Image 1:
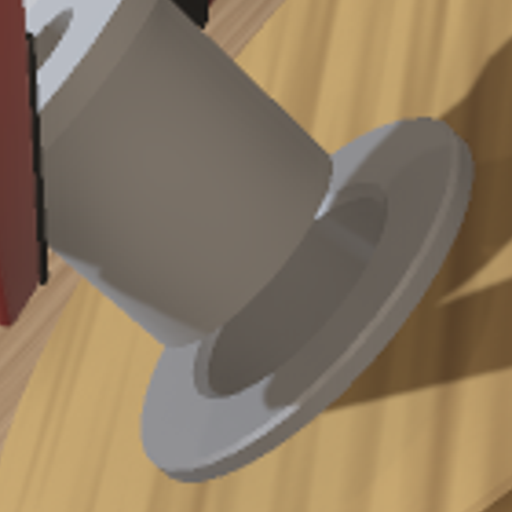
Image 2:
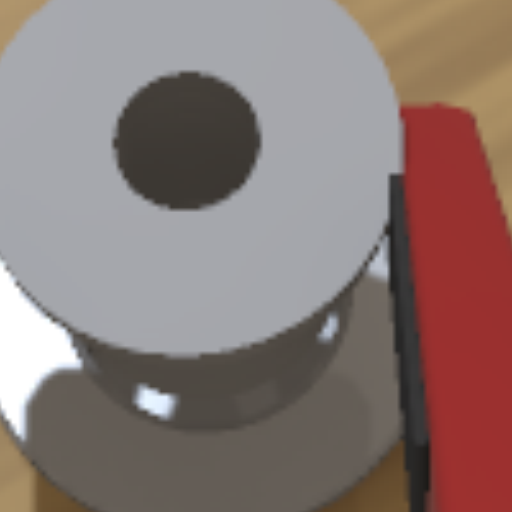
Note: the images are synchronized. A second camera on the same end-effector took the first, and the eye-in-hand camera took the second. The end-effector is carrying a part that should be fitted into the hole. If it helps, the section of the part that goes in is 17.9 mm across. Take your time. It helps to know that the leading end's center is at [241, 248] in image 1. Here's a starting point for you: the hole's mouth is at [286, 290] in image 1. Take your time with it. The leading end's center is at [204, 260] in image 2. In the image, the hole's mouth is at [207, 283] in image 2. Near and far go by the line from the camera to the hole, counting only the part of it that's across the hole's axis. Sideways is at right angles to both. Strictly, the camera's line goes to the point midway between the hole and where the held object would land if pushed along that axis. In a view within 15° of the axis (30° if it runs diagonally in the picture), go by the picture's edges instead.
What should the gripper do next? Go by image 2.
It's lined up and straight, so push it straight in.
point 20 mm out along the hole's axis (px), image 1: [87, 108]
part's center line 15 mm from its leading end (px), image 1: [89, 109]
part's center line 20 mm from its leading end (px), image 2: [187, 141]
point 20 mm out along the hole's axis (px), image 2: [191, 172]
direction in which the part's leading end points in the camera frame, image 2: [0.02, 0.54, 0.84]
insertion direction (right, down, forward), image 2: [0.02, 0.54, 0.84]
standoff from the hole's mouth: 4.8 mm
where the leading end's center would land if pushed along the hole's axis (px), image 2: [207, 284]
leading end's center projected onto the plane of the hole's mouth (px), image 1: [287, 290]
